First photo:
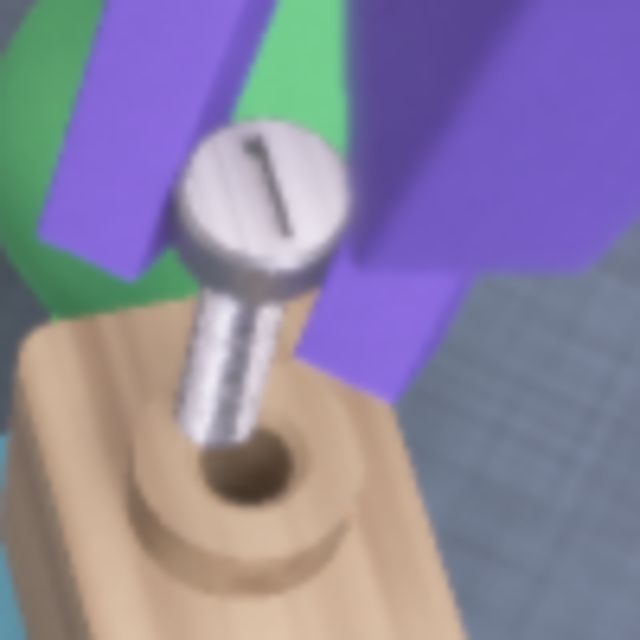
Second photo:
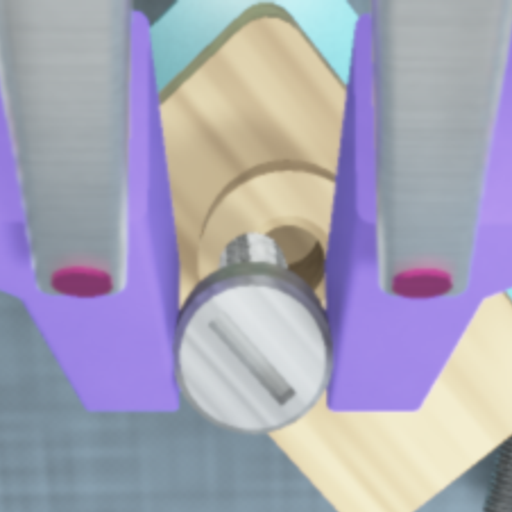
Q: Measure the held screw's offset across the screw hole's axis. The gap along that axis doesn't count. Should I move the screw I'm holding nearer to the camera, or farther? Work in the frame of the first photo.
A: I should move it nearer.
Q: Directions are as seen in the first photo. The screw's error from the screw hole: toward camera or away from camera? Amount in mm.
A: Away from camera, 1.9 mm.
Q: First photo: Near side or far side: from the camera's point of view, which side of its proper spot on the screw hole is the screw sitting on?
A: Far side
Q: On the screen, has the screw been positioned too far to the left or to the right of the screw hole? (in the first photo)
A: It has been positioned too far to the left.
